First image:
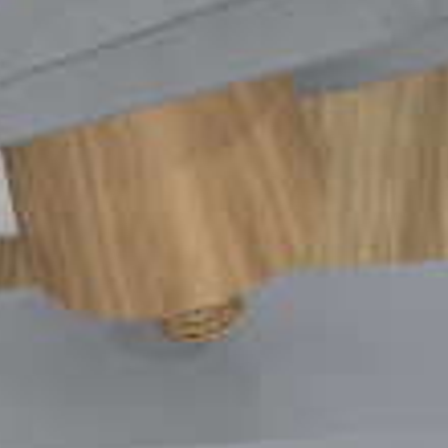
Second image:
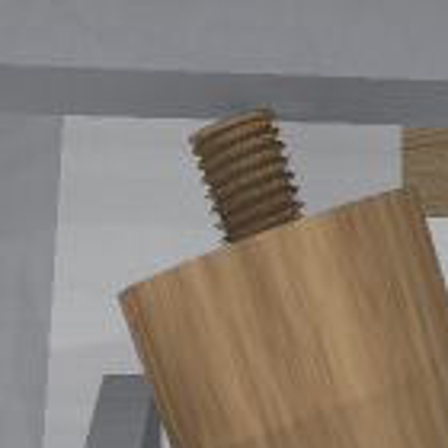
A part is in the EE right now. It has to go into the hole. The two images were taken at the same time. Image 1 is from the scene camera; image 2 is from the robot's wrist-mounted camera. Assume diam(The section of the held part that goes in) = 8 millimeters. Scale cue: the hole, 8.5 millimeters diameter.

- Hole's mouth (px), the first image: [160, 337]
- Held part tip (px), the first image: [201, 316]
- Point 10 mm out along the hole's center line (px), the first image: [170, 234]
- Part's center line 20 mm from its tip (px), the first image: [150, 132]
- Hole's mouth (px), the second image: [276, 107]
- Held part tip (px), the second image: [230, 123]
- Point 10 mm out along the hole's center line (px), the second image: [273, 228]
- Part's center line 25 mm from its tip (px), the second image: [326, 418]
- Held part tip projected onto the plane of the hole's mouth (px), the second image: [231, 106]
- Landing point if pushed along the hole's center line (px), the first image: [199, 330]

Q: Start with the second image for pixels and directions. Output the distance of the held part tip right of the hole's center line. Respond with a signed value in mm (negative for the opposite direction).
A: -3.9

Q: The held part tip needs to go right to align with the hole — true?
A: Yes

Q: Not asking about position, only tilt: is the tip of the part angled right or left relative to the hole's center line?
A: Left
